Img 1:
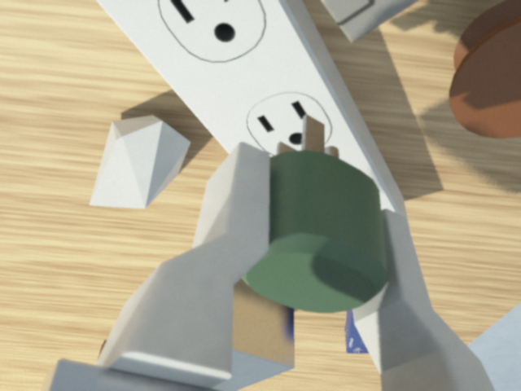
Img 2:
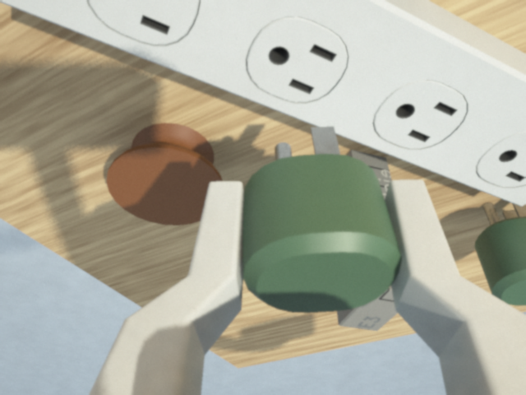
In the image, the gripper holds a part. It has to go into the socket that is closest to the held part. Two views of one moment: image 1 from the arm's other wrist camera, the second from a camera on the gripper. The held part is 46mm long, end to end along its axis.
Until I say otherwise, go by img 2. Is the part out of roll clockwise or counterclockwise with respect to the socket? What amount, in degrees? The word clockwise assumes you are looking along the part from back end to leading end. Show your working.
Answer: Across its leading end, its midline runs from (274, 147) to (331, 145)
Matched to the socket, that would run from (277, 137) to (327, 155)
So it's rolled about 28° counterclockwise
Answer: Counterclockwise, 28°

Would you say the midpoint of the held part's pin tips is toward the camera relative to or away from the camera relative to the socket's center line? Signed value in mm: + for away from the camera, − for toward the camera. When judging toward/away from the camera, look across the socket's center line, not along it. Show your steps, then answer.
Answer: Img 2: leading end at (303, 146), socket at (296, 63)
Img 1: leading end at (314, 141), socket at (289, 127)
Let g be the gap along the axis, d the offset away from img 2's camera, and s the offset to the right in img 2
s ≈ -0.1 mm
In img 2 it looks 22.9 mm out along the axis: 0.54 g + 0.84 d = 22.9
In img 1 it looks 4.0 mm out along the axis: 0.67 g - 0.65 d - 0.37 s = 4.0
Solving: g = 19.9 mm, d = 14.4 mm
Answer: 14.4

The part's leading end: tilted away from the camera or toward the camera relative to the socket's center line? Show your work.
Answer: Leading end at (303, 146)
30 mm back along its center line: (315, 227)
If it were straight, that would be at (309, 230)
The difference has a component of 2.5 px toward the camera
At about 2.46 px/mm, that's 2.5 / 2.46 = 1.0 mm
Its back end leans asin(1.0 / 30) = 2° that way, so its leading end points away from the camera
Answer: Away

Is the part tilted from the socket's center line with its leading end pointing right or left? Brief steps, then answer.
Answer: Leading end at (303, 146)
30 mm back along its center line: (315, 227)
If it were straight, that would be at (309, 230)
The difference has a component of 5.6 px right
At about 4.15 px/mm, that's 5.6 / 4.15 = 1.3 mm
Its back end leans asin(1.3 / 30) = 2° that way, so its leading end points left
Answer: Left
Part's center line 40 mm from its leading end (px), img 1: (311, 262)
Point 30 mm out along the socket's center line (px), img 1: (289, 195)
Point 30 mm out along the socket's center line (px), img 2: (302, 131)
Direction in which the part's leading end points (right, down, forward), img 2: [-0.04, -0.73, 0.69]
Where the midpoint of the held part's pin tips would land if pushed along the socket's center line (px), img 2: (299, 103)
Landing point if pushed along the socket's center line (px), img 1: (312, 97)

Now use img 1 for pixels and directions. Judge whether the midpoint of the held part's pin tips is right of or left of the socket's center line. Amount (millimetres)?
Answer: Right, 7.7 mm

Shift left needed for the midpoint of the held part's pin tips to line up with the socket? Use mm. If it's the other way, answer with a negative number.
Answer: 7.7

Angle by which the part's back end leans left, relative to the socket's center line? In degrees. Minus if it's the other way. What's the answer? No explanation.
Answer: 3
